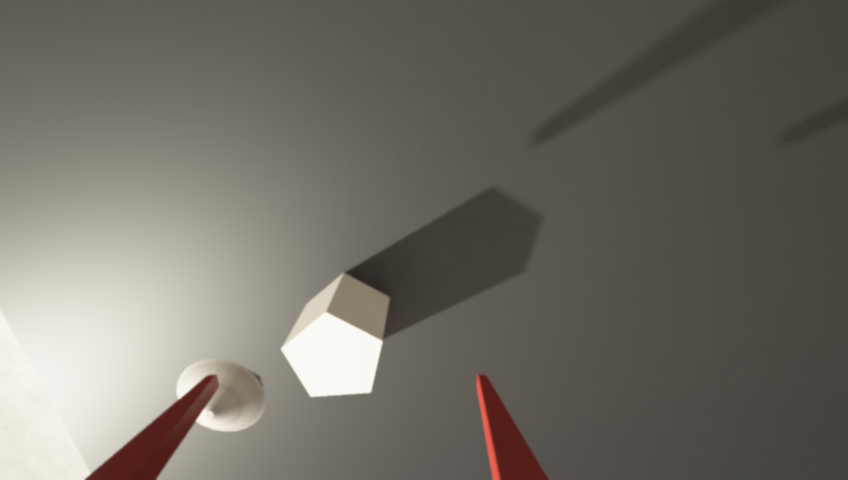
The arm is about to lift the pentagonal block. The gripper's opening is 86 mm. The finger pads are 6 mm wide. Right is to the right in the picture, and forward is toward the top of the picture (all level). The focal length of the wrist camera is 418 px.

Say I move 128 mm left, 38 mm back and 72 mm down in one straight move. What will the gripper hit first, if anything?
The pentagonal block

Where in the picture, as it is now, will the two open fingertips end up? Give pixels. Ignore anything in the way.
(50, 353) and (214, 353)

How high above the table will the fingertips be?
-8 mm
